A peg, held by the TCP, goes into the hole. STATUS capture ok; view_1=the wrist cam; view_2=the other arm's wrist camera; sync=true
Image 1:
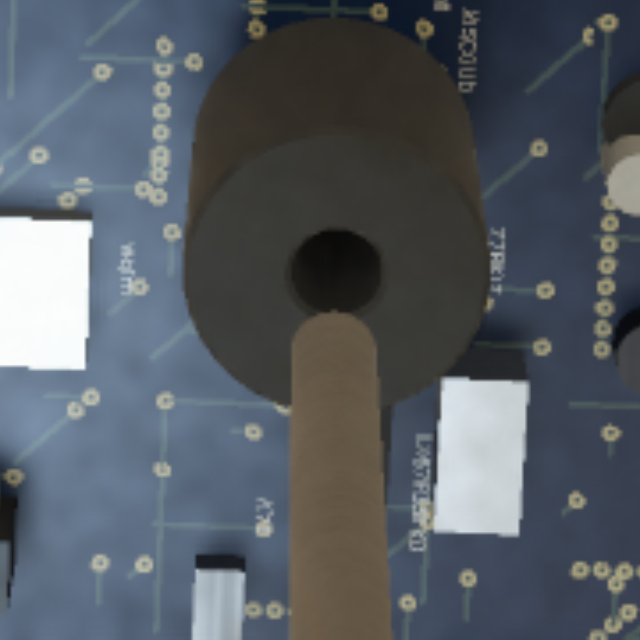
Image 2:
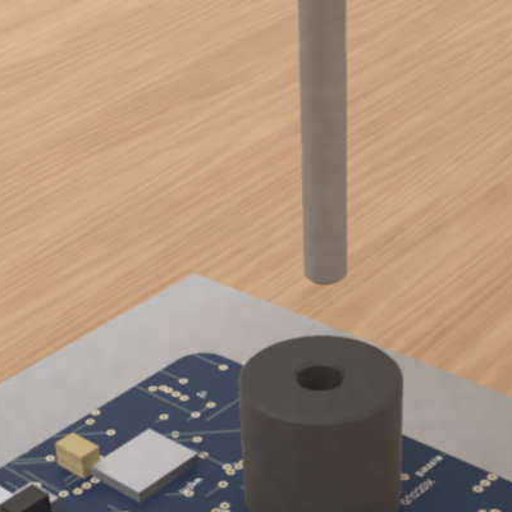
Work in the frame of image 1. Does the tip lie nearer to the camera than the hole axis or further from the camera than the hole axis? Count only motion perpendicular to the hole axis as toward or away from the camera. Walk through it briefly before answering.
Image 1: tip at [333, 347], hole at [336, 274]
Image 2: tip at [325, 276], hole at [319, 375]
Let g be the gap along the axis, d the offset away from image 1's camera, and s the offset to the right in image 1
s ≈ -0.3 mm
In image 1 it looks 3.8 mm out along the axis: 0.46 g + 0.89 d = 3.8
In image 2 it looks 10.8 mm out along the axis: 0.84 g - 0.44 d - 0.31 s = 10.8
Solving: g = 11.8 mm, d = -1.8 mm
So: nearer
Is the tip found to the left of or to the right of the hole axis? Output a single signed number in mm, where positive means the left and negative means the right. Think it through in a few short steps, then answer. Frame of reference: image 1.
Tip at [333, 347], hole at [336, 274]
Gap along the axis ≈ 11.8 mm
Pushed straight in, it lands at [330, 246]
Its miss has a component of 5.2 px to the left
Scale that way ≈ 16.93 px/mm
Offset = 5.2 / 16.93 = 0.3 mm
So: 0.3
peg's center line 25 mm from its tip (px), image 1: [340, 622]
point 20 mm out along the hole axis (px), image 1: [342, 459]
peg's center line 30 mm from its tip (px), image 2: [322, 7]
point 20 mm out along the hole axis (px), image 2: [317, 215]
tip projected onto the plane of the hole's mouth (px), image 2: [326, 367]
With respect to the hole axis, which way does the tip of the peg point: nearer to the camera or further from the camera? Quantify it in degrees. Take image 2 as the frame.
0 degrees
